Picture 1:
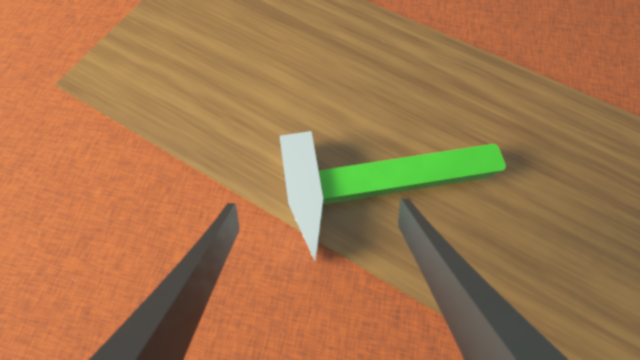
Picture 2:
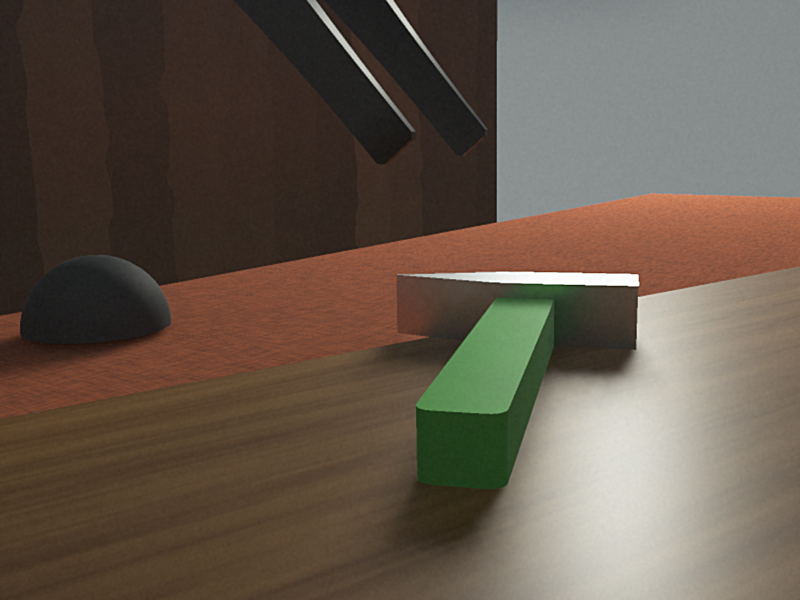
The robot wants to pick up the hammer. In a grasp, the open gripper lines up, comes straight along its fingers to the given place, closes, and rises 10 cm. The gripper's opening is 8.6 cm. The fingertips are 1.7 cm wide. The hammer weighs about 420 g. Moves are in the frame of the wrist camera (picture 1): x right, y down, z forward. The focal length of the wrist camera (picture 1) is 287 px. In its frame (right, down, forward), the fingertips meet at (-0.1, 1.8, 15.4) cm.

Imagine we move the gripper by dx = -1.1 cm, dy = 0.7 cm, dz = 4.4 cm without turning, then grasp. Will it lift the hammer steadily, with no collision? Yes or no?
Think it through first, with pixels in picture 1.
Open fingertips: (239, 218) and (364, 215)
Their height above the table: 3.4 cm
Way in: clear.
Between the pads: nothing. They close 0.4 cm short of it.
Answer: No

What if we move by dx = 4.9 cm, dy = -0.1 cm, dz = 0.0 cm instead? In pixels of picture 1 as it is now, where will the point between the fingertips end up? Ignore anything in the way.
(410, 212)

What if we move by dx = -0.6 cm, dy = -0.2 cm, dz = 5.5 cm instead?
(310, 202)

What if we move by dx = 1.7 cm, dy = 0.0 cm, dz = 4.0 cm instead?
(344, 206)

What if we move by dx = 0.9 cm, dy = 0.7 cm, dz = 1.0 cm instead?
(334, 224)
